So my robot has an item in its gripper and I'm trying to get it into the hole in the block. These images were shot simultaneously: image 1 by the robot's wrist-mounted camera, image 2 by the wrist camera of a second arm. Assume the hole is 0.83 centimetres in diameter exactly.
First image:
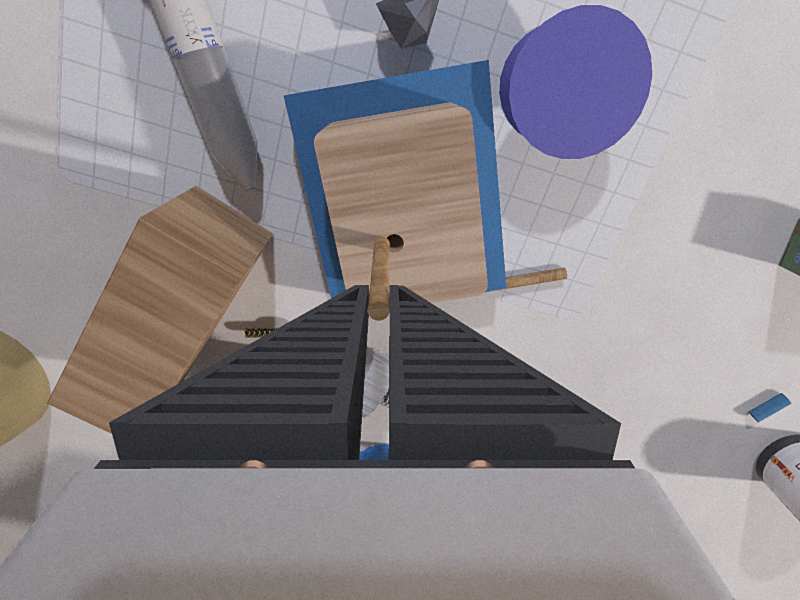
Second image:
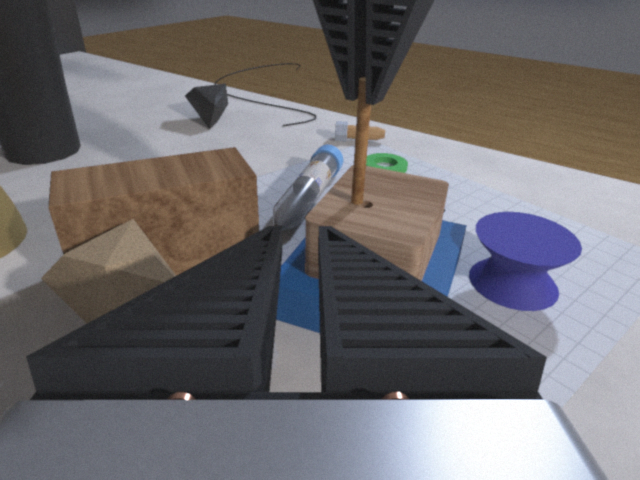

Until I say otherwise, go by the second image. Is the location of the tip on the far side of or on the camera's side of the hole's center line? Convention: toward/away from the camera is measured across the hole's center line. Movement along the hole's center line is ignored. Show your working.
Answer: The second image: tip at (357,201), hole at (365,204)
The first image: tip at (381,244), hole at (394,243)
Let g be the gap along the axis, d the offset away from the second image's camera, and s the offset to the right in the second image
s ≈ -5.0 mm
In the second image it looks 1.0 mm out along the axis: 0.88 g + 0.47 d + 0.01 s = 1.0
In the first image it looks 0.3 mm out along the axis: 0.3 g - 0.87 d - 0.39 s = 0.3
Solving: g = 0.2 mm, d = 1.9 mm
So: Far side
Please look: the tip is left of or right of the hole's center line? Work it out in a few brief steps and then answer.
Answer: Tip at (357,201), hole at (365,204)
Gap along the axis ≈ 0.2 mm
Pushed straight in, it lands at (356,202)
Its miss has a component of 9.0 px left
Scale that way ≈ 1.81 px/mm
Offset = 9.0 / 1.81 = 5.0 mm
So: Left
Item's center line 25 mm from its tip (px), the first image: (380,264)
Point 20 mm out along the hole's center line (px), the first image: (394,258)
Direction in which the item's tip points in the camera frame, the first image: [-0.02, -0.41, 0.91]
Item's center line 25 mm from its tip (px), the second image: (360,160)
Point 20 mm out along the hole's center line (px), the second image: (368,171)
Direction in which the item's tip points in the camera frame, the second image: [-0.02, 0.84, 0.54]
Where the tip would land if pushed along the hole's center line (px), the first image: (381,244)
